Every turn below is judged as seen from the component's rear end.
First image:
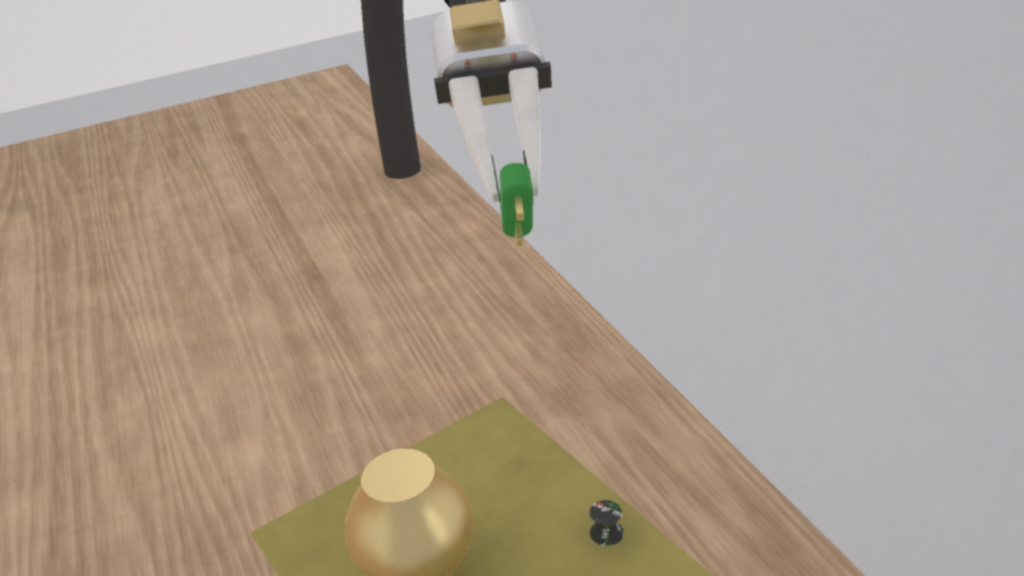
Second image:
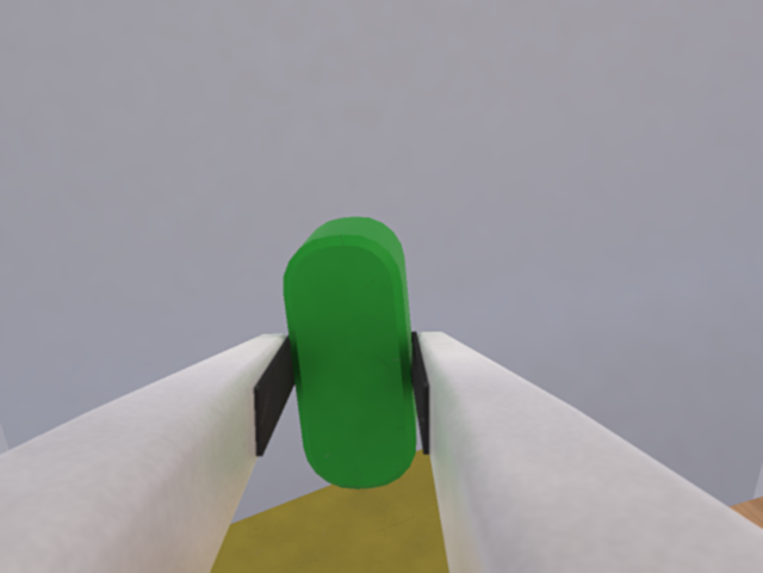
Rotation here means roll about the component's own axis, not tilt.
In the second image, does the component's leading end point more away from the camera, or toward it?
away

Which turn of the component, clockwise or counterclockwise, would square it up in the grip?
clockwise

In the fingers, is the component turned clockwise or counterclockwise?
counterclockwise
